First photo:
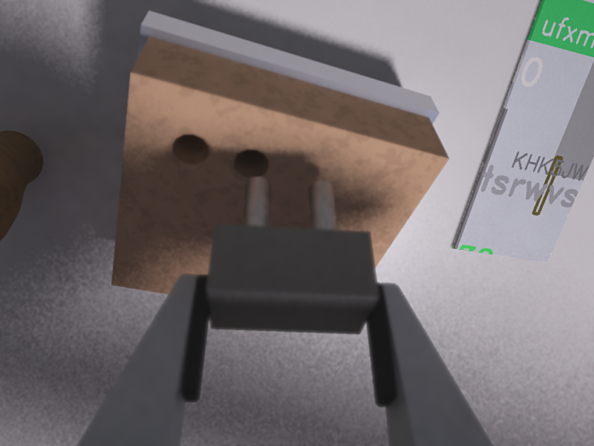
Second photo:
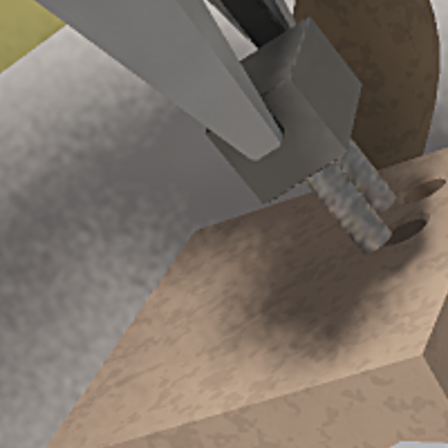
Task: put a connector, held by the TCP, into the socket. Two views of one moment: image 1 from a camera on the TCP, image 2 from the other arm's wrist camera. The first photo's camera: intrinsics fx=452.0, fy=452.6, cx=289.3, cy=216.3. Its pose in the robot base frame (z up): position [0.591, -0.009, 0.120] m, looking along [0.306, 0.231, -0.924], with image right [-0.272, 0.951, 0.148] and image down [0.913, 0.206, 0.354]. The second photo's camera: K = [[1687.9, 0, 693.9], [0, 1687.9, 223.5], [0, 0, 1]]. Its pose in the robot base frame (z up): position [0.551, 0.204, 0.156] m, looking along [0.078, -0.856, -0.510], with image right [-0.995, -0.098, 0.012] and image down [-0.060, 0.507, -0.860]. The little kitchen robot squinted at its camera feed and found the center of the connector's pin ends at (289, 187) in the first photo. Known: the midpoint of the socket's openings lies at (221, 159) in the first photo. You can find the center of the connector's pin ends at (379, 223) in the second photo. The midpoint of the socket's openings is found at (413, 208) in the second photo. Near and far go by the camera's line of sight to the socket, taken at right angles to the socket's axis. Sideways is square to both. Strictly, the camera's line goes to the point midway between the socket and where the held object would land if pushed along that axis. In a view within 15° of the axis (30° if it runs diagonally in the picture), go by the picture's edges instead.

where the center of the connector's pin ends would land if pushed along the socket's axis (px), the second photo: (396, 254)
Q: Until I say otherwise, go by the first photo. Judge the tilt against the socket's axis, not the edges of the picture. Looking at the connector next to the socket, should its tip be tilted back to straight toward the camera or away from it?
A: Its tip should be tilted back away from the camera.
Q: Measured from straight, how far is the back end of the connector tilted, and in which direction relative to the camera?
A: 9°, away from the camera
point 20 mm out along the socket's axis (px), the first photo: (211, 231)
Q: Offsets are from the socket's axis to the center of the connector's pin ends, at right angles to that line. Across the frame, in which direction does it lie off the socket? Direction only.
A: right
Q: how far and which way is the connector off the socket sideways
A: 13.4 mm right
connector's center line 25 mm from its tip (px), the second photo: (266, 80)
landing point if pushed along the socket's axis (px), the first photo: (289, 170)
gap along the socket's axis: 5.2 mm
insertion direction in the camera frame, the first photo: [-0.03, -0.68, 0.73]
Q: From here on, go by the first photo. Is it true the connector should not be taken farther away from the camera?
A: Yes
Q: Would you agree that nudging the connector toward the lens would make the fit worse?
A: No
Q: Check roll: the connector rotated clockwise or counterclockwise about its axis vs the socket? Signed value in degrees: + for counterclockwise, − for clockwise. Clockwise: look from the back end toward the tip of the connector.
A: 13
